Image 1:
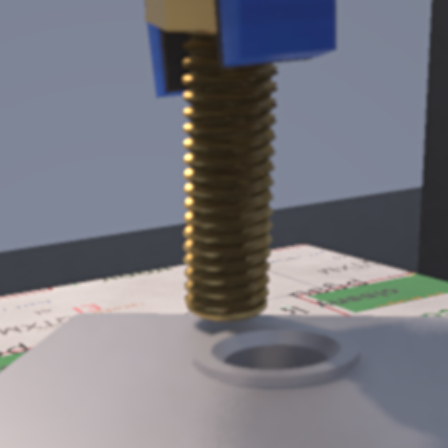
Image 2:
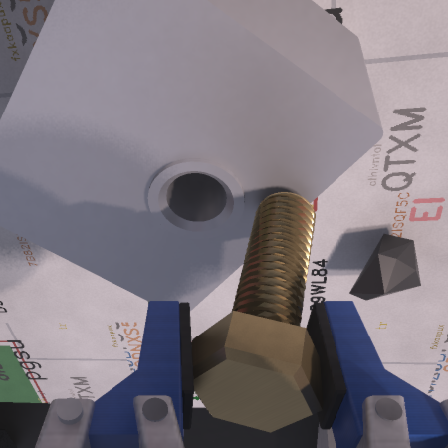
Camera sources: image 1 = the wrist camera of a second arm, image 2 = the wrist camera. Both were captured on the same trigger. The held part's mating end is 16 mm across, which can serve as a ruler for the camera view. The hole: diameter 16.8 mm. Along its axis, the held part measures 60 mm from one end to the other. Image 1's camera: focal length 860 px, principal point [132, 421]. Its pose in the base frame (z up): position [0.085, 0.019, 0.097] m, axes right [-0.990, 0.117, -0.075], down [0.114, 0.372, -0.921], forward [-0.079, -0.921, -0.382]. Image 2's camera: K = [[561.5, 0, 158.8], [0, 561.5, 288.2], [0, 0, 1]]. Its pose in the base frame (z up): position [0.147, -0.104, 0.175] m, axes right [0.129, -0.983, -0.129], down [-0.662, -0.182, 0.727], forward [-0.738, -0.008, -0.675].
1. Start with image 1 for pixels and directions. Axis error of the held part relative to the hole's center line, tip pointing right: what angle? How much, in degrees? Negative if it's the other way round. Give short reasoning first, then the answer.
Tip at [226, 305]
30 mm back along its center line: [229, 140]
If it were straight, that would be at [220, 137]
The difference has a component of 9.2 px right
At about 5.86 px/mm, that's 9.2 / 5.86 = 1.6 mm
Its back end leans asin(1.6 / 30) = 3° that way, so its tip points left
=> -3
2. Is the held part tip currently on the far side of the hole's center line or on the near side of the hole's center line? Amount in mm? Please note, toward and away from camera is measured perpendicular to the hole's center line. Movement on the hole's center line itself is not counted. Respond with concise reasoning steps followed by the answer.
Image 1: tip at [226, 305], hole at [275, 348]
Image 2: tip at [285, 214], hole at [195, 202]
Let g be the gap along the axis, d the offset away from image 1's camera, and s the offset to the right in image 1
s ≈ -8.2 mm
In image 1 it looks 8.2 mm out along the axis: 0.95 g + 0.31 d + 0.01 s = 8.2
In image 2 it looks 24.5 mm across the axis (right is positive): 0.95 d - 0.3 s = 24.5
Solving: g = 1.1 mm, d = 23.2 mm
=> Far side, 23.2 mm
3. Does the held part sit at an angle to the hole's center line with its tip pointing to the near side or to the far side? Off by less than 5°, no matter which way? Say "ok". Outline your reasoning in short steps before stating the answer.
If it were straight, the held part would be seen about 75° from end-on
It's seen about 67° from end-on
Its back end leans 75 - 67 = 8° to the near side, so its tip points to the far side
=> Far side
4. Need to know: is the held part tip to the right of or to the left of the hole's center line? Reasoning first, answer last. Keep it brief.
Tip at [226, 305], hole at [275, 348]
Gap along the axis ≈ 1.2 mm
Pushed straight in, it lands at [226, 311]
Its miss has a component of 47.4 px left
Scale that way ≈ 5.77 px/mm
Offset = 47.4 / 5.77 = 8.2 mm
=> Left
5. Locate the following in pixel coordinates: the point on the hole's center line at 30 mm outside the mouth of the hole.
[272, 155]
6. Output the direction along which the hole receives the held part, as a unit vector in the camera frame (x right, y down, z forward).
[0.08, 0.92, 0.38]
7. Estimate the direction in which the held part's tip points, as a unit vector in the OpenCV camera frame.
[0.04, 0.86, 0.51]
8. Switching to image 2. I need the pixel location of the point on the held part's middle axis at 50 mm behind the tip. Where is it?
[257, 360]
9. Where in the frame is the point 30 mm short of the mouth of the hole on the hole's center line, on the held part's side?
[185, 281]
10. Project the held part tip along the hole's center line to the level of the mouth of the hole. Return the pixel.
[285, 211]
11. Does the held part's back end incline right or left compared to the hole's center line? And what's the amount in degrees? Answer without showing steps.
Left, 8°
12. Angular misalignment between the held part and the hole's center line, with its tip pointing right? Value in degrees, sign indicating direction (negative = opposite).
8
